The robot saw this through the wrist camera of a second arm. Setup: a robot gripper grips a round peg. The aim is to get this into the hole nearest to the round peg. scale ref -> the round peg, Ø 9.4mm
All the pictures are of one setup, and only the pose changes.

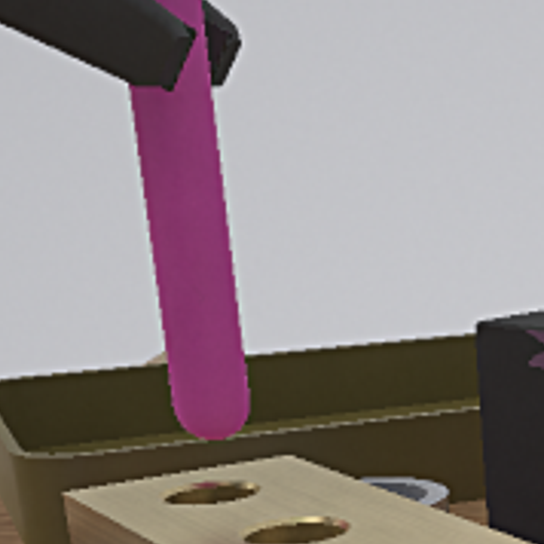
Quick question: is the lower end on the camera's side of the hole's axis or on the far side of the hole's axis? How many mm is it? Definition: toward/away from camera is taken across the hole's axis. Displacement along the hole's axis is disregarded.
0.7 mm to the camera's side
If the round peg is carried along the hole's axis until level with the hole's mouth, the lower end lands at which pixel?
(223, 492)

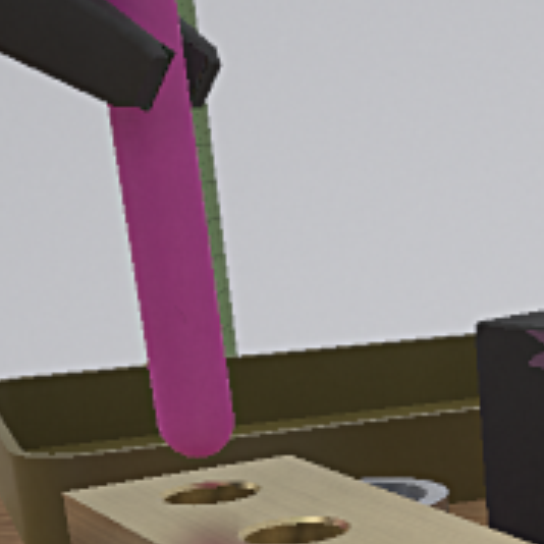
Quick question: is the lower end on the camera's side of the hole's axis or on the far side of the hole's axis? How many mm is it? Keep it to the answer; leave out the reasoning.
0.2 mm to the far side
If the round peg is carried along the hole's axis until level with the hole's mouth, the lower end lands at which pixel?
(206, 492)

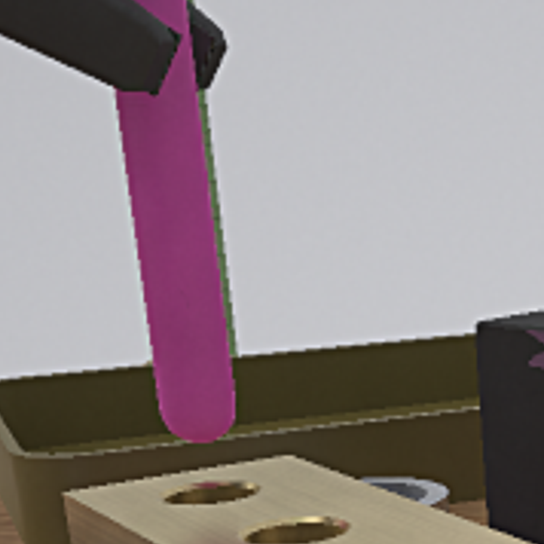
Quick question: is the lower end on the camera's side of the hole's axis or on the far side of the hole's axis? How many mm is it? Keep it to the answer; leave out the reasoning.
0.0 mm
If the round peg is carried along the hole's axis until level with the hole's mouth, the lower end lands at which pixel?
(209, 492)

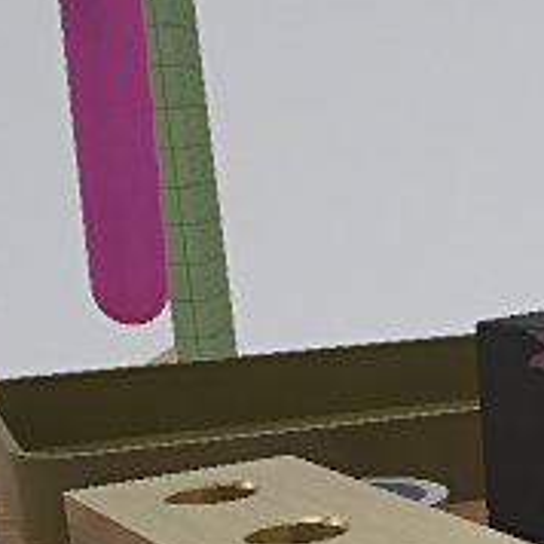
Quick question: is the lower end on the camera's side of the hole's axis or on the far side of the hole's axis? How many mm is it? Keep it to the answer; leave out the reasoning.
4.0 mm to the far side
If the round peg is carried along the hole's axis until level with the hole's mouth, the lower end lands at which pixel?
(158, 490)

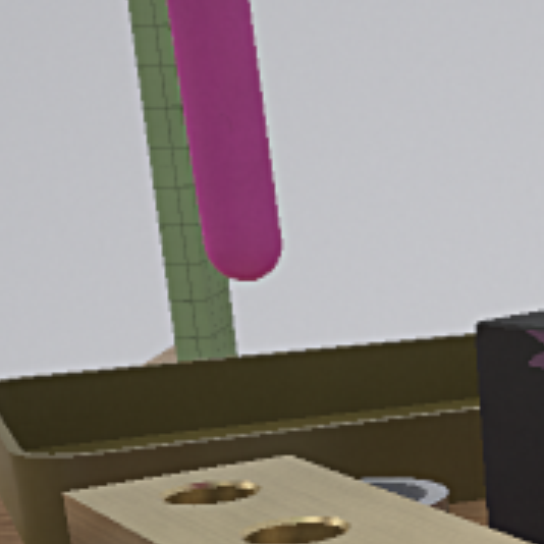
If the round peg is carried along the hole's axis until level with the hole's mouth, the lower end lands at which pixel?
(273, 487)
